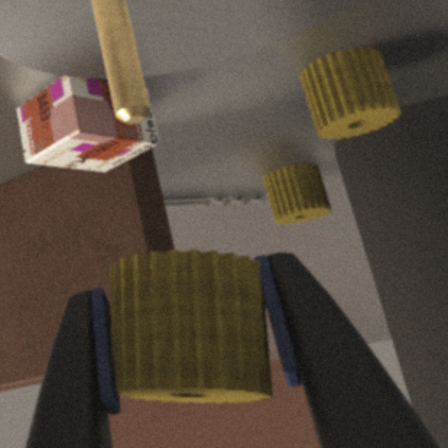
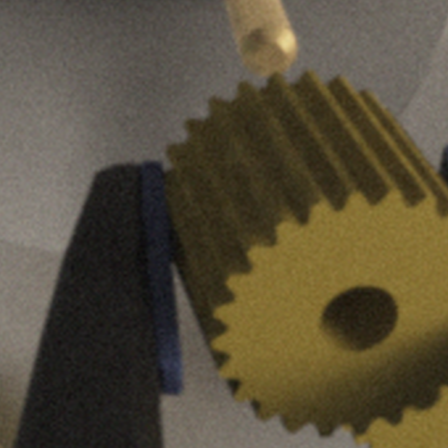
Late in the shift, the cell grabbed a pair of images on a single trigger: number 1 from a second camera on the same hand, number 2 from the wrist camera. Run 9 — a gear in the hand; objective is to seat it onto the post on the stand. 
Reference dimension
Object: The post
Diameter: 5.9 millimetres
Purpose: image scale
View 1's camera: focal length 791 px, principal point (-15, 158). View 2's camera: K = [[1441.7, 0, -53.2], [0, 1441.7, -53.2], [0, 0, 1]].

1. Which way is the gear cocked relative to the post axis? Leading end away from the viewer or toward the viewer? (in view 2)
Toward
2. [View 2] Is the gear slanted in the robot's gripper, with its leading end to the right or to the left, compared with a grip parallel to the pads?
Left
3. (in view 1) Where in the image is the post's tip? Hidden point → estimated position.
(134, 120)
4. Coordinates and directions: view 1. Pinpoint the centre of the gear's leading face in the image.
(184, 268)
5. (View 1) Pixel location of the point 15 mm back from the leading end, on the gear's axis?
(189, 368)
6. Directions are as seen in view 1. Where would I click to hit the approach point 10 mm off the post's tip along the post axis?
(147, 176)
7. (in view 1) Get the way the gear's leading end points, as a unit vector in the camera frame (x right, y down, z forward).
[0.05, -0.93, 0.37]
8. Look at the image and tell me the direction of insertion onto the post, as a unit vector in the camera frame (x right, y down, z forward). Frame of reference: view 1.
[-0.13, -0.93, 0.35]
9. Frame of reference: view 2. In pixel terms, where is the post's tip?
(270, 56)
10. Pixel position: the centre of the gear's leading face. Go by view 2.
(280, 184)
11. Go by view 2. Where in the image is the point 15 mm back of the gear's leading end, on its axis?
(341, 288)
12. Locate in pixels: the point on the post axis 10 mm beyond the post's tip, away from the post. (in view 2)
(284, 97)
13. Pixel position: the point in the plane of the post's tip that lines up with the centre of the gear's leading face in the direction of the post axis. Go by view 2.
(244, 62)
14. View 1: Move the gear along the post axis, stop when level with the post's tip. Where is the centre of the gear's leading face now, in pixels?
(149, 115)
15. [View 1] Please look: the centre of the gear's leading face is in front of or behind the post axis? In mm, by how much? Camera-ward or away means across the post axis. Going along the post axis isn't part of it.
In front, 1 mm
